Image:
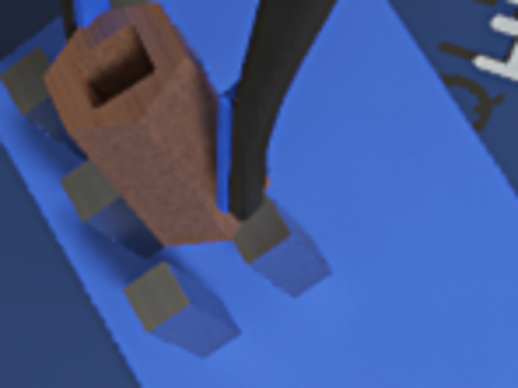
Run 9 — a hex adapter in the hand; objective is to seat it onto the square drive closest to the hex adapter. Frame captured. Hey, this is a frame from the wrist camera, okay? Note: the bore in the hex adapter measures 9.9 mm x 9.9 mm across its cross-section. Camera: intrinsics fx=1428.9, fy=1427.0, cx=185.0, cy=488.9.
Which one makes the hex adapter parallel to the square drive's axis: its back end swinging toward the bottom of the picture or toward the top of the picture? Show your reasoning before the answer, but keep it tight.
Leading end at [206, 190]
30 mm back along its center line: [120, 75]
If it were straight, that would be at [136, 132]
The difference has a component of 62.6 px toward the top of the picture
At about 7.32 px/mm, that's 62.6 / 7.32 = 8.6 mm
Its back end leans asin(8.6 / 30) = 17° that way, so its leading end points toward the bottom of the picture
Answer: Down
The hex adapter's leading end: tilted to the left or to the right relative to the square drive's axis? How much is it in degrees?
Right, 6°
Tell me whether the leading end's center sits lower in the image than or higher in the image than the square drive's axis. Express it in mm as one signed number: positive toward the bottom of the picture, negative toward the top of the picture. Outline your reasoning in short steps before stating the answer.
Leading end at [206, 190], square drive at [255, 228]
Gap along the axis ≈ 30.5 mm
Pushed straight on, it lands at [260, 236]
Its miss has a component of 8.4 px toward the bottom of the picture
Scale that way ≈ 5.7 px/mm
Offset = 8.4 / 5.7 = 1.5 mm
Answer: 1.5
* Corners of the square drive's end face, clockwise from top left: [220, 221], [265, 190], [292, 234], [246, 266]
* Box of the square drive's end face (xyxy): [220, 190, 292, 266]
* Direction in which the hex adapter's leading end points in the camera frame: [0.40, 0.34, 0.85]
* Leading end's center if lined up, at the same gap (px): [201, 181]
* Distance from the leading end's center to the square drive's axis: 1.6 mm
